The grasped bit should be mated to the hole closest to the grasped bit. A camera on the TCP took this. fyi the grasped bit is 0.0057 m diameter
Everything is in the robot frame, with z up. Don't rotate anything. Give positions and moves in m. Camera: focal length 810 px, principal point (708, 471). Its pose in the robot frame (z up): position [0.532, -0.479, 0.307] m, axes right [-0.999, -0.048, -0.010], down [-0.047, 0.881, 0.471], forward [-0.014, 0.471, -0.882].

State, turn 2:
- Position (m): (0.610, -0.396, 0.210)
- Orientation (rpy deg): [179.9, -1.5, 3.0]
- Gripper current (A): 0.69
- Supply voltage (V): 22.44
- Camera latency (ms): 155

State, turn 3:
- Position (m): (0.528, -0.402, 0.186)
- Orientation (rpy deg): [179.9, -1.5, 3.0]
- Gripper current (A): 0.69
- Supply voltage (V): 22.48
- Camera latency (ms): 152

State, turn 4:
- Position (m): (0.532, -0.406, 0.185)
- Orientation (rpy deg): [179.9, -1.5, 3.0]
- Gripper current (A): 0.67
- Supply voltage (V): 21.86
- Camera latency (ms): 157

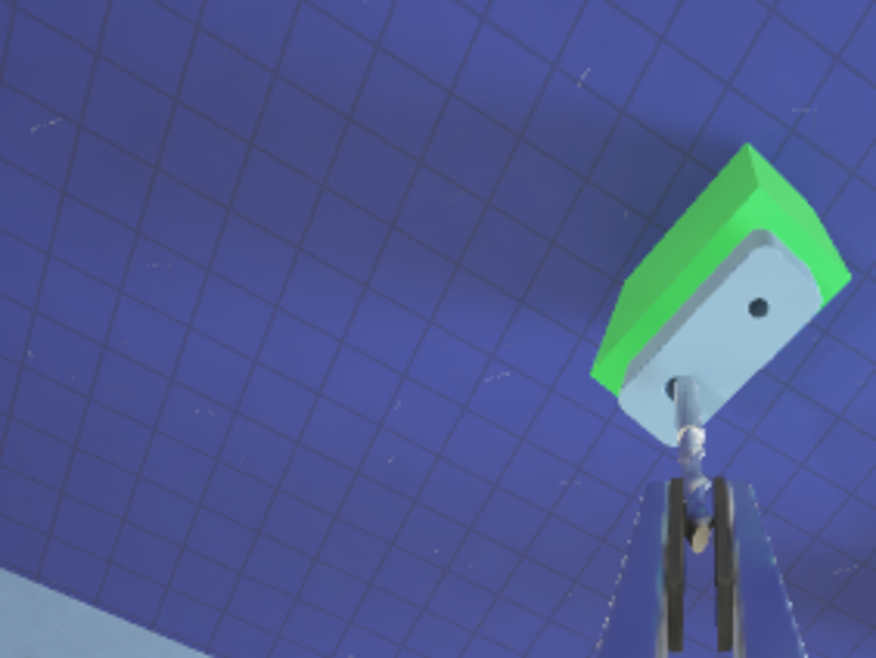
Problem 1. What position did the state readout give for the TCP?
(0.532, -0.406, 0.185)
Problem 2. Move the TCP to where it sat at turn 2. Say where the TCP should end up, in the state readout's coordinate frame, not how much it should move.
(0.610, -0.396, 0.210)
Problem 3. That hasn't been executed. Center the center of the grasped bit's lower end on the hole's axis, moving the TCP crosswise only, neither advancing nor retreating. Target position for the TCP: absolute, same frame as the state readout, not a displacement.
(0.534, -0.403, 0.185)
